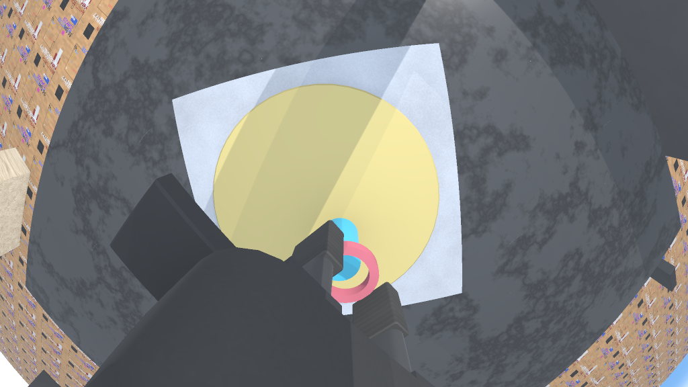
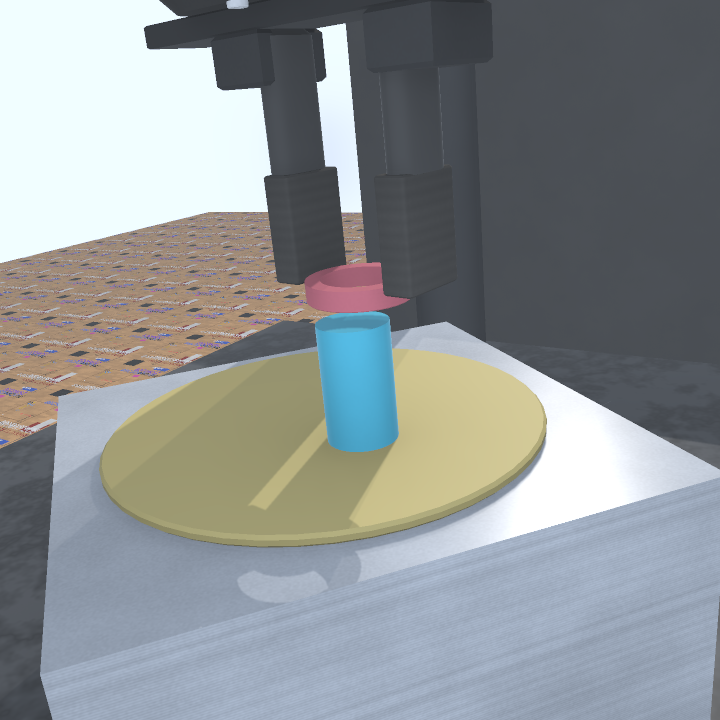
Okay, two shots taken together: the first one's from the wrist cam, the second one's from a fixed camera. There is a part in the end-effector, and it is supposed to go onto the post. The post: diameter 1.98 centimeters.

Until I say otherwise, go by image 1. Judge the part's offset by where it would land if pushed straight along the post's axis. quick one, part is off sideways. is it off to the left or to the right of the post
to the right

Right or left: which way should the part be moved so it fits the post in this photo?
left

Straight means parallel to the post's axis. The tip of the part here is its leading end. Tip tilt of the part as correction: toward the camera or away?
As correction, the tip should be tilted 2° away from the camera.

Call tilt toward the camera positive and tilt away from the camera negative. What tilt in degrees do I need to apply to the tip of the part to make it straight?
-2°
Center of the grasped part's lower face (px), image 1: (345, 269)
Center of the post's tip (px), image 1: (338, 262)
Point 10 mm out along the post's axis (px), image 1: (338, 273)
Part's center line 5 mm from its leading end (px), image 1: (345, 275)
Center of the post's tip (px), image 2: (352, 321)
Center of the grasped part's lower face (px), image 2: (360, 296)
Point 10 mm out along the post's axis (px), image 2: (348, 284)
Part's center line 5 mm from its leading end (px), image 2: (359, 278)
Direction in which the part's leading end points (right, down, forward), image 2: [0.08, 0.93, 0.35]
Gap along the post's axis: 6.4 mm
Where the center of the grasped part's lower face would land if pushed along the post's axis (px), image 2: (363, 320)
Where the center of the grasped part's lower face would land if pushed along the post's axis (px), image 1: (345, 262)
